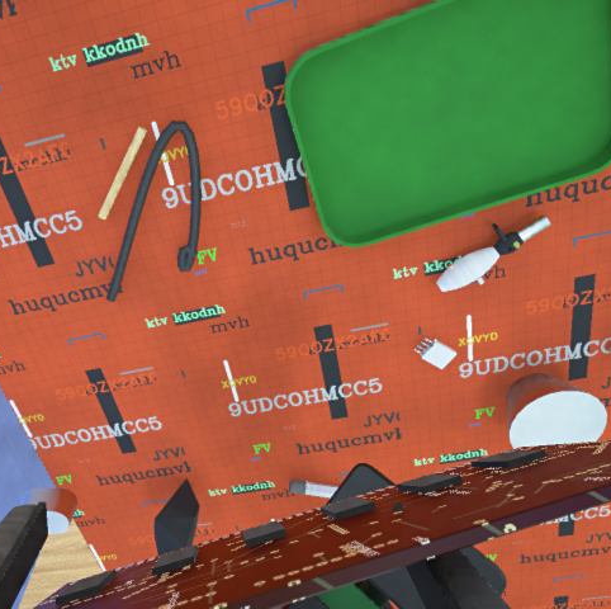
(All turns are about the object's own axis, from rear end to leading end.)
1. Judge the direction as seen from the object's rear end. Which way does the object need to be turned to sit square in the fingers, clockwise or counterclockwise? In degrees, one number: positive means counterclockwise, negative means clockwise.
-16
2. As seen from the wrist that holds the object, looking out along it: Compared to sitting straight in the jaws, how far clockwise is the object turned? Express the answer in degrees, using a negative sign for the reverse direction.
-16
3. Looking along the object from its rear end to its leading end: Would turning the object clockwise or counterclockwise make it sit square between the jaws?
clockwise
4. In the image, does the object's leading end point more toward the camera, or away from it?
away
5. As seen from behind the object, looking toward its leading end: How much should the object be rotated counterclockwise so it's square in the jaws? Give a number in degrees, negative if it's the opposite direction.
-16
